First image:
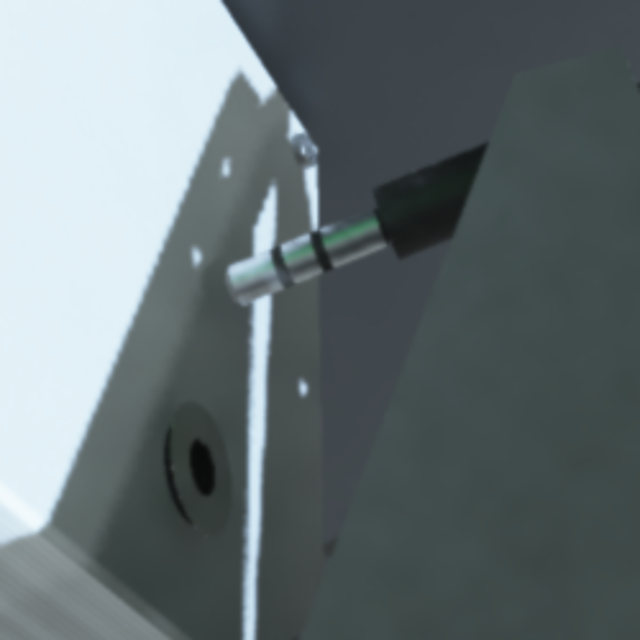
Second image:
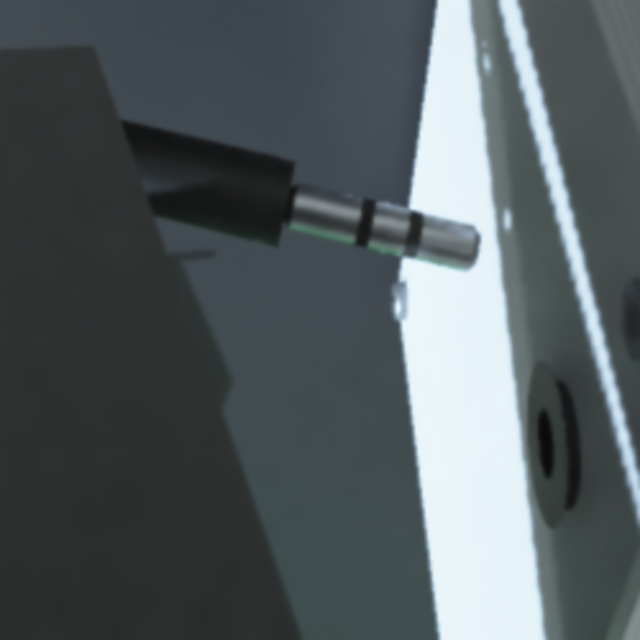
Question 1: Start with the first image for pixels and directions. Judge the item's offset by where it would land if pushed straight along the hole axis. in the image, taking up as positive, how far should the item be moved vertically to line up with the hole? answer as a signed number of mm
-12.5 mm
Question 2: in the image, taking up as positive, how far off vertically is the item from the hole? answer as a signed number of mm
+12.5 mm
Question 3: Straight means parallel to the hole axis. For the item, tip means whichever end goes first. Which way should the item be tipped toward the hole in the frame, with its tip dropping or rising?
rising
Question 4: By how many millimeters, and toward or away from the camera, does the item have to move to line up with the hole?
9.5 mm toward the camera.
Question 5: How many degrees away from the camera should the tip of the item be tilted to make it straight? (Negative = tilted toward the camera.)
11°
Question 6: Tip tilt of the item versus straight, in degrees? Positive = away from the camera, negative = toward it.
-11°
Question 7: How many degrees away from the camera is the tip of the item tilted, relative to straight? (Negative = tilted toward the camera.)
-11°
